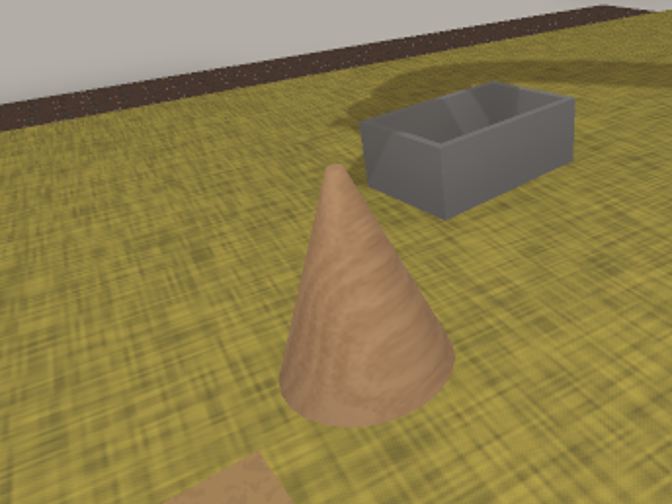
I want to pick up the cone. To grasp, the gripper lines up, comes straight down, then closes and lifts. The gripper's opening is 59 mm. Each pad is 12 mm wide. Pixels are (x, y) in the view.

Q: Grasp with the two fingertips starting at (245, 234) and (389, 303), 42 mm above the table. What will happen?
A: It slips out as the fingers close.
